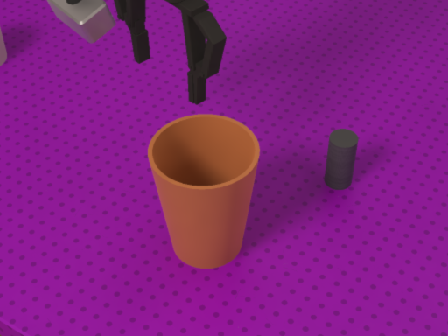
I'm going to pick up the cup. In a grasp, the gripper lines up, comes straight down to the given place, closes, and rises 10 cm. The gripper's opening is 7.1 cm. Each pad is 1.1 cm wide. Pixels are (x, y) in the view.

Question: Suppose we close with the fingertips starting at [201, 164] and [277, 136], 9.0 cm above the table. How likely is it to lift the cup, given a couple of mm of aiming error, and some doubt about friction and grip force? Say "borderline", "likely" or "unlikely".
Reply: likely
